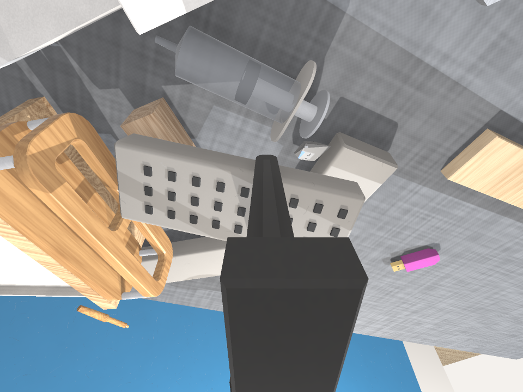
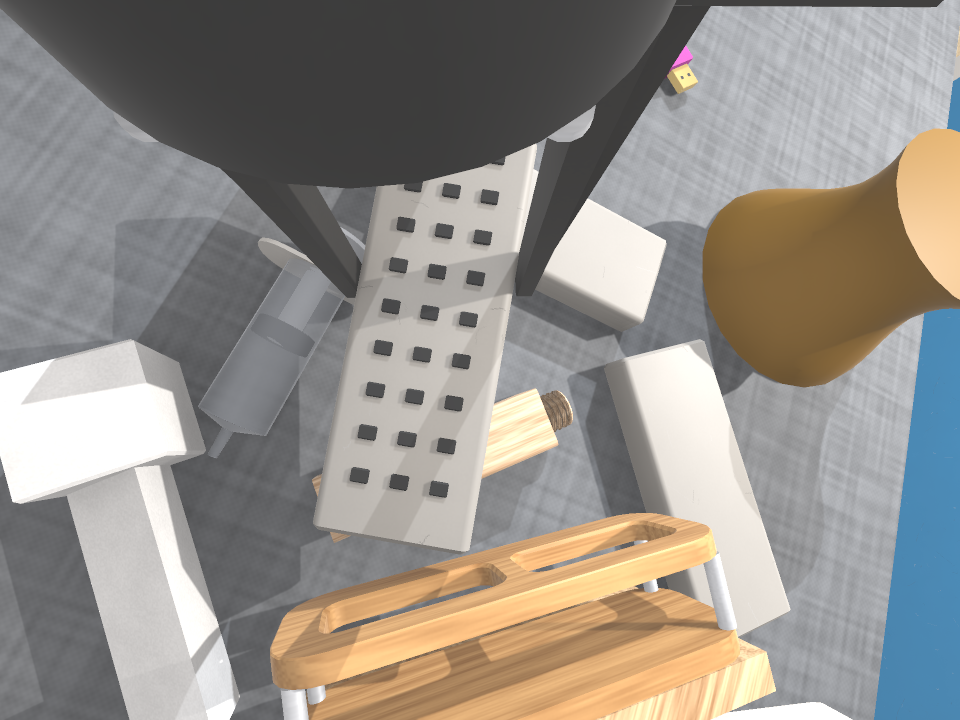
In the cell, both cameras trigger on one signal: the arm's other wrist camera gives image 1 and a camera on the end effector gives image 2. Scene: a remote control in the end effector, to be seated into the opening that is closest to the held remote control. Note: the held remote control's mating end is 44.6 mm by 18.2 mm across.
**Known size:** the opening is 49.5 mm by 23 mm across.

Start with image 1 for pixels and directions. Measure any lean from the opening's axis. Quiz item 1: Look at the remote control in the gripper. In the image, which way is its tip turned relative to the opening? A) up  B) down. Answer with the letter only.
A

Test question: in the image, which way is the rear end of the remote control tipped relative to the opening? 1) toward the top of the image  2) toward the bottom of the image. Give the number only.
2

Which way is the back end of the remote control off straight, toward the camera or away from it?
Away from the camera, by 3°.

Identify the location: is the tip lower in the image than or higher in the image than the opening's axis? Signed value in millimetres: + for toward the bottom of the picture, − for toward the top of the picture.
-4

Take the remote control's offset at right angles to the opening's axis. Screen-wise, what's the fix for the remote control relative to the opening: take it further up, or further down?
Take it further down on the screen.

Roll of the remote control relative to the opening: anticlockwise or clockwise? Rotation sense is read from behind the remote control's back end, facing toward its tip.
Clockwise
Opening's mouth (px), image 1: (98, 187)
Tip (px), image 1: (126, 176)
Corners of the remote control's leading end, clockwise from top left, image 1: (113, 143), (131, 134), (135, 202), (120, 216)
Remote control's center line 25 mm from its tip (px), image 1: (171, 186)
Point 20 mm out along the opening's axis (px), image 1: (132, 182)
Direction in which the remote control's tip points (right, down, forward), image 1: [-0.98, -0.21, 0.01]
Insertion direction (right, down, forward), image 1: [-0.99, 0.13, 0.11]
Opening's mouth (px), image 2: (414, 593)
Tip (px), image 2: (394, 533)
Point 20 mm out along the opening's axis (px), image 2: (403, 522)
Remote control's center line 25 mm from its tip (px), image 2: (409, 449)
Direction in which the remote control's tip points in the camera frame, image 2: [-0.17, 0.98, -0.06]
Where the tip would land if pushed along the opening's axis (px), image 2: (403, 593)
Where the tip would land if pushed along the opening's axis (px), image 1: (97, 180)
